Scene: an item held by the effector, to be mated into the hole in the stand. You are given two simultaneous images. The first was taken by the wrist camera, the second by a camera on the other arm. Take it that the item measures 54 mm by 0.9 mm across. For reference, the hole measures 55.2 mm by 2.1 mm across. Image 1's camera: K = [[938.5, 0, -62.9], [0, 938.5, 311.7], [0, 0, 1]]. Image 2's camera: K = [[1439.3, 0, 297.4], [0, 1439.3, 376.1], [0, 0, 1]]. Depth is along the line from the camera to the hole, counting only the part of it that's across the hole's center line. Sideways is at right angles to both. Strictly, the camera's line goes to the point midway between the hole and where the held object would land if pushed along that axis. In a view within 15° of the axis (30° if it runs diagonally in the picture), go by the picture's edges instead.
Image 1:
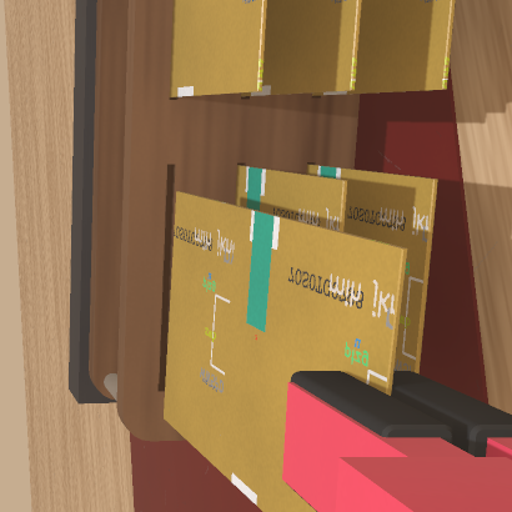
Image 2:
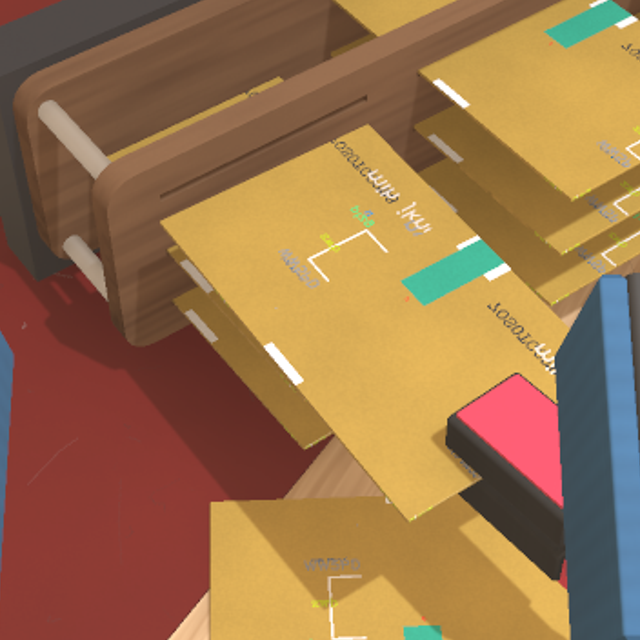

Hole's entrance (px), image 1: [166, 280]
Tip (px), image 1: [171, 307]
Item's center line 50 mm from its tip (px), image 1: [269, 366]
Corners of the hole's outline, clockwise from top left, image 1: [166, 165], [175, 165], [166, 390], [158, 390]
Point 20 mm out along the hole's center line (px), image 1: [192, 296]
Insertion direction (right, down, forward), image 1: [-0.05, -0.20, 0.98]
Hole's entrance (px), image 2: [266, 146]
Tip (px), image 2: [266, 172]
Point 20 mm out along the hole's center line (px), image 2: [320, 198]
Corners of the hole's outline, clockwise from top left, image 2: [160, 194], [366, 95], [365, 102], [161, 201]
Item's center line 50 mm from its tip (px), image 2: [406, 326]
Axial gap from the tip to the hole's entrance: 7.2 mm
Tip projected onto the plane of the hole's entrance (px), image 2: [247, 153]
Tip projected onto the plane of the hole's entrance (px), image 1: [162, 301]

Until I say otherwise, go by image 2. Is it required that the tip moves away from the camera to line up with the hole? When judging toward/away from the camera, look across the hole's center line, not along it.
Yes

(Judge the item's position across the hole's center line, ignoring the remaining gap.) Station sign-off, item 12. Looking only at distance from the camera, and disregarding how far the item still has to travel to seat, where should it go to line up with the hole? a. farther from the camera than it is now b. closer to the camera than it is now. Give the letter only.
a

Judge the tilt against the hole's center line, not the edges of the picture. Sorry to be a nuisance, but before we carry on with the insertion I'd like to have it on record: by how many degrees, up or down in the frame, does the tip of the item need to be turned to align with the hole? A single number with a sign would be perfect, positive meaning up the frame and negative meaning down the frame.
-2.7°

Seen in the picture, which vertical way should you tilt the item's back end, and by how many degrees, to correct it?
Up, 2.7°

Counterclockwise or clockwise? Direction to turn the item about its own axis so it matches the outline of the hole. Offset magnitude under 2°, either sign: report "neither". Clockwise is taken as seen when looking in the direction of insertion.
neither

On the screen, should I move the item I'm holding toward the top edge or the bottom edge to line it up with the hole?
top

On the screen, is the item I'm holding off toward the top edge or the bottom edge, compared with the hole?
bottom

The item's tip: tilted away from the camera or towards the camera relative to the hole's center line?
Towards

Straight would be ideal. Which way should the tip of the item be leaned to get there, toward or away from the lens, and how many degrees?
Away from the lens, 2.9°
